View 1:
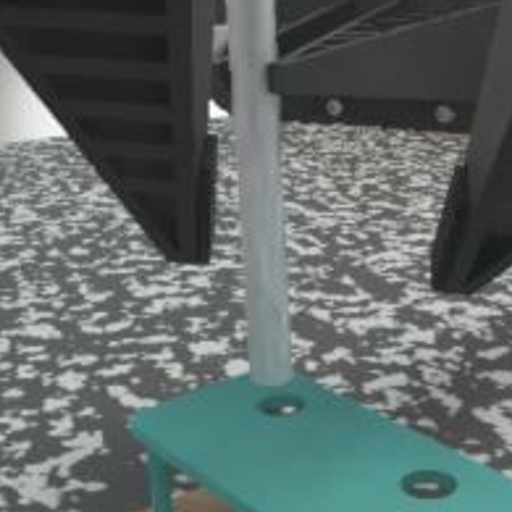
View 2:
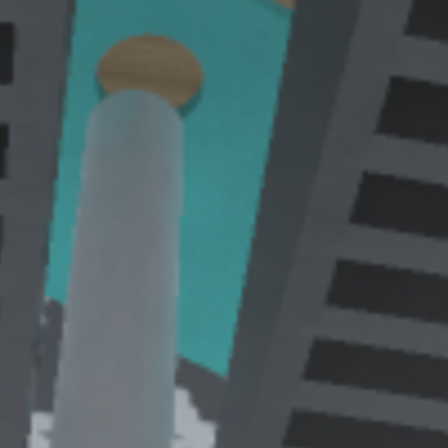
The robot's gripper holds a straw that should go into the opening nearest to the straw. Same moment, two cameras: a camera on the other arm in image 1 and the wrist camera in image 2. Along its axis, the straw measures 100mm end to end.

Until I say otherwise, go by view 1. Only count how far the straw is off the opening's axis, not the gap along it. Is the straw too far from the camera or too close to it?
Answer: Too close to the camera, by 1.0 mm.
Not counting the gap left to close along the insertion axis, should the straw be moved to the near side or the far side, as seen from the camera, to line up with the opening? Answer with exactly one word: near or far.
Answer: far
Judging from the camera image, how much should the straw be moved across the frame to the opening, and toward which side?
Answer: 2.0 mm toward the right
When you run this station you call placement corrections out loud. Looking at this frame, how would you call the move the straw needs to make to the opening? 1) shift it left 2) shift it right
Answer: 2
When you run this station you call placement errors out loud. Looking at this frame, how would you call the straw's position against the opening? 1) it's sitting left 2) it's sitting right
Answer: 1
